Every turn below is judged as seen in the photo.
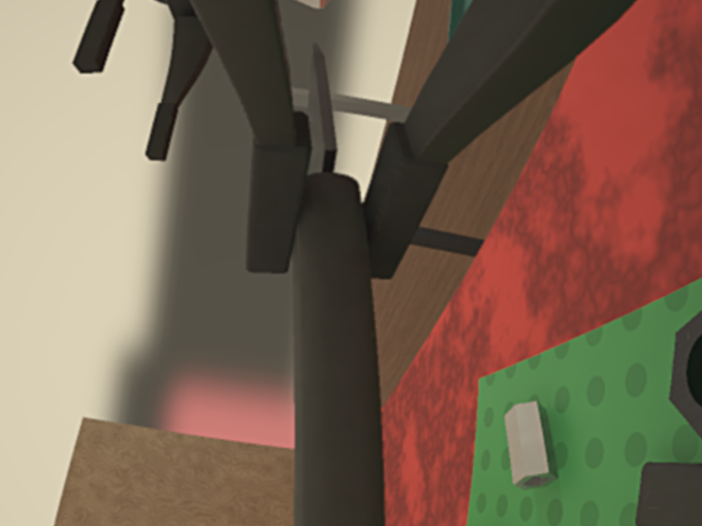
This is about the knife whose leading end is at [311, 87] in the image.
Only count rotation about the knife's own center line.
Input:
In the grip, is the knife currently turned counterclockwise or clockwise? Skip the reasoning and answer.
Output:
Counterclockwise

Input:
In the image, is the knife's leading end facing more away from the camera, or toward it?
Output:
Away

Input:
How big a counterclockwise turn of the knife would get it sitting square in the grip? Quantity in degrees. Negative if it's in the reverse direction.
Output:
-4
